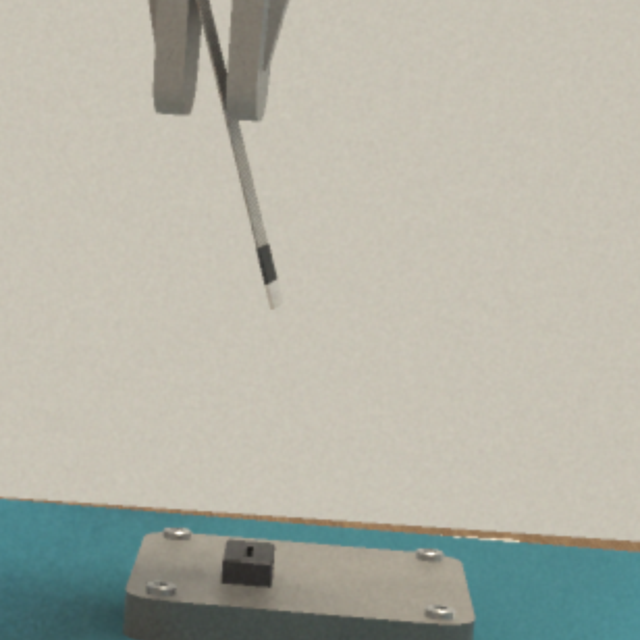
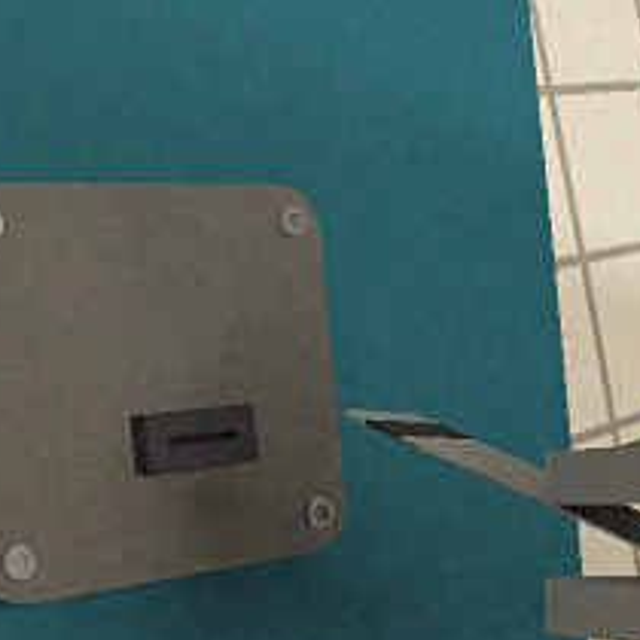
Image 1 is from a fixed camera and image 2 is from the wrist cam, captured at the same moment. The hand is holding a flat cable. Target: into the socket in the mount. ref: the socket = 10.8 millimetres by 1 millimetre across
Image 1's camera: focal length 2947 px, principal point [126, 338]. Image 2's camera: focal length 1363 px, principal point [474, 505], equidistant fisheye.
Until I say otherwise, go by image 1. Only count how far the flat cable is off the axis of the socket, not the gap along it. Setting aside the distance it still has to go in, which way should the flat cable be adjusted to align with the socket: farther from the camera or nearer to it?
Nearer
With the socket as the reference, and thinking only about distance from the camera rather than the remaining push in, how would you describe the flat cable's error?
Further from the camera than the target
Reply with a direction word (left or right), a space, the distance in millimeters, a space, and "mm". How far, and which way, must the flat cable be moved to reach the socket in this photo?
left 1.3 mm
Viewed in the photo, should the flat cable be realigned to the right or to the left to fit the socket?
Left
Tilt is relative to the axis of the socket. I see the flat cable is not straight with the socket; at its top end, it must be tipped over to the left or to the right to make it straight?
It must be tipped to the right.
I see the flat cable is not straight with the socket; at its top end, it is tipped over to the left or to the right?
It is tipped to the left.
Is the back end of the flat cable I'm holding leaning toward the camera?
No.
